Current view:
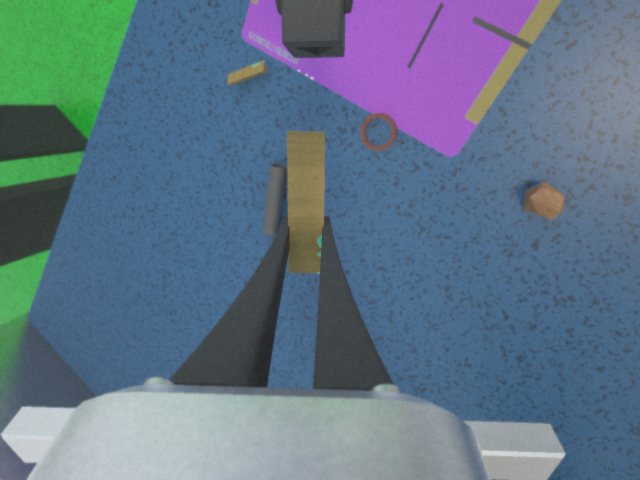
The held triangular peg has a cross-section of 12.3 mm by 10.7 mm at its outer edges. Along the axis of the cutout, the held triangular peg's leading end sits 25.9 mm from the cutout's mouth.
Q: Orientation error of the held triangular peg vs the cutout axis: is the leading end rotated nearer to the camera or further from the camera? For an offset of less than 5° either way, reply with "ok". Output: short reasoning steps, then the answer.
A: Leading end at (306, 131)
30 mm back along its center line: (306, 220)
If it were straight, that would be at (306, 220)
The difference has a component of 0.0 px nearer to the camera
At about 0.56 px/mm, that's 0.0 / 0.56 = 0.0 mm
Its rear end leans asin(0.0 / 30) = 0° that way
=> ok
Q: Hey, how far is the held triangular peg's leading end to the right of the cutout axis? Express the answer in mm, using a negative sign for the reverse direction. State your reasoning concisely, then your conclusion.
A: Leading end at (306, 131), cutout at (315, 50)
Gap along the axis ≈ 25.9 mm
Pushed straight in, it lands at (307, 45)
Its miss has a component of 8.2 px to the left
Scale that way ≈ 3.12 px/mm
Offset = 8.2 / 3.12 = 2.6 mm
=> -2.6
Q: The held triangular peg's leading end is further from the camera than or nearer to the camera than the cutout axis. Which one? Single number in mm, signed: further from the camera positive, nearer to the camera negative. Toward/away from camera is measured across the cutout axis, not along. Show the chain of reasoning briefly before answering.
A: Leading end at (306, 131), cutout at (315, 50)
Gap along the axis ≈ 25.9 mm
Pushed straight in, it lands at (307, 45)
Its miss has a component of 4.6 px nearer to the camera
Scale that way ≈ 0.85 px/mm
Offset = 4.6 / 0.85 = 5.4 mm
=> -5.4
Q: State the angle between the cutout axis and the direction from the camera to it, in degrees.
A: 76°
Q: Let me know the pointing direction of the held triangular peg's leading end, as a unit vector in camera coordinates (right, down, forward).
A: [0.01, -0.97, -0.25]
